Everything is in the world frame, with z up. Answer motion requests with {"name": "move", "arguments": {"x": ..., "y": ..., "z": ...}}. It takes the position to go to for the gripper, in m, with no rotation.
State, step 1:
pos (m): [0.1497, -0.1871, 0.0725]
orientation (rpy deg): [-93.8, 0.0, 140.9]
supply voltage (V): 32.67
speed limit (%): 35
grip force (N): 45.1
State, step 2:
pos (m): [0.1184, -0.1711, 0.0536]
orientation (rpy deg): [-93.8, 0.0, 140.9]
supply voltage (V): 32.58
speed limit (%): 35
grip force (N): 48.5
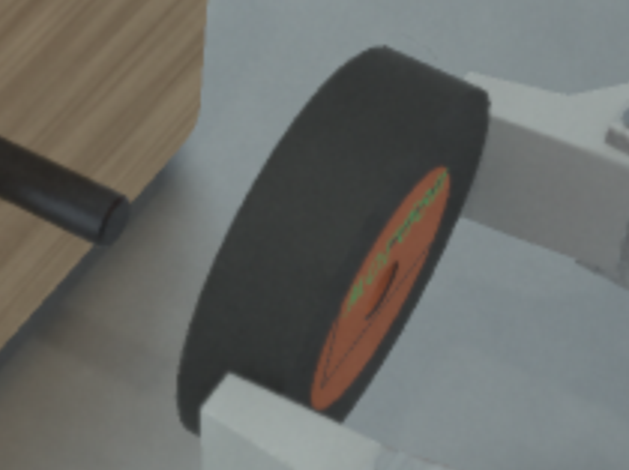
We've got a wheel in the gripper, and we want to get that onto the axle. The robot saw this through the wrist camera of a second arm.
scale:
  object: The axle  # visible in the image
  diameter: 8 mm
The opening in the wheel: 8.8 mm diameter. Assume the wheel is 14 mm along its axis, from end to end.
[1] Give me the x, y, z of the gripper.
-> [0.1184, -0.1711, 0.0536]
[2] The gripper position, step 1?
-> [0.1497, -0.1871, 0.0725]
